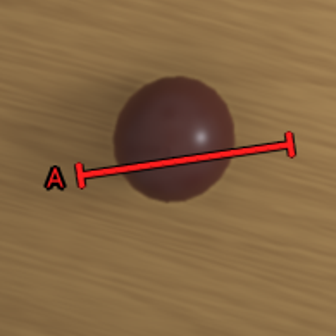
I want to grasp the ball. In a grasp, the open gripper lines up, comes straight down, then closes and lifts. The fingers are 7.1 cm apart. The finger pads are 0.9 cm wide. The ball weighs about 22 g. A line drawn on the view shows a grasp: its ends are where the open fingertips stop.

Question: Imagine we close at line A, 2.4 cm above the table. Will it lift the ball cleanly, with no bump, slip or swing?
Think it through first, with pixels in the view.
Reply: Open fingertips: (80, 175) and (290, 144)
Way in: clear.
The fingers overlap it by 1.7 cm from their tips.
Width at the pads: 3.9 cm
Once gripped, the pads press on it about 15° from head-on.
Weight: about 22 g
Center of mass: (174, 137), 0.7 cm horizontally from the middle of where it's gripped
The pads can hold that.
Answer: Yes.
